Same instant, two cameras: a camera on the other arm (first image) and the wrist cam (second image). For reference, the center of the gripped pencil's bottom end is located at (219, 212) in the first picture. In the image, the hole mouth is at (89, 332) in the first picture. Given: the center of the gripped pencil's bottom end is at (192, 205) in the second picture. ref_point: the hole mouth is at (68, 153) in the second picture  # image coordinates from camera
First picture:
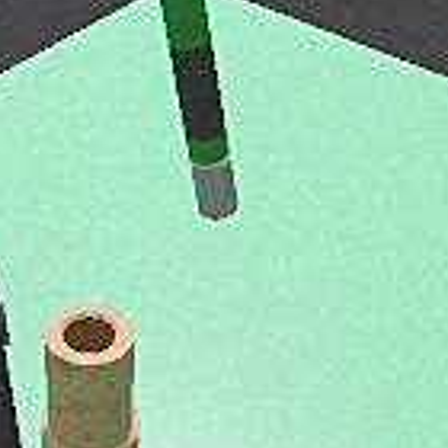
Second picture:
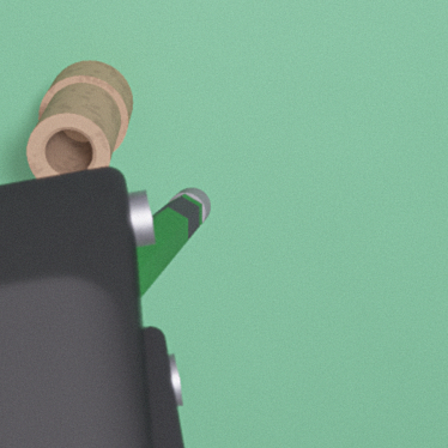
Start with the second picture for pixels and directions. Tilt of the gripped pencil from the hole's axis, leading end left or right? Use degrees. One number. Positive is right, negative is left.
8
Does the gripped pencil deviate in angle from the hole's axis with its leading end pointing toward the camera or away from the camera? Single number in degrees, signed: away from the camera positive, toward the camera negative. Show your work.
If it were straight, the gripped pencil would be seen about 20° from end-on
It's seen about 9° from end-on
Its rear end leans 20 - 9 = 11° toward the camera, so its leading end points away from the camera
=> 11
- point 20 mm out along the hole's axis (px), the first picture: (88, 269)
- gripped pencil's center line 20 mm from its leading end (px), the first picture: (206, 135)
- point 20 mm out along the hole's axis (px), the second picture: (57, 178)
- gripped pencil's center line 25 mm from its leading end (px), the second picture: (178, 219)
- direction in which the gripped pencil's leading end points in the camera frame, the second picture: [0.21, -0.11, 0.97]
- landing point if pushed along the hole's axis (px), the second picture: (194, 172)
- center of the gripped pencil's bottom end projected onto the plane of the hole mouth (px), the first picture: (211, 293)
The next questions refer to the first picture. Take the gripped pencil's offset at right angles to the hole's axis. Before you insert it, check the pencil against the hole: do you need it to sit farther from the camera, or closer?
Closer
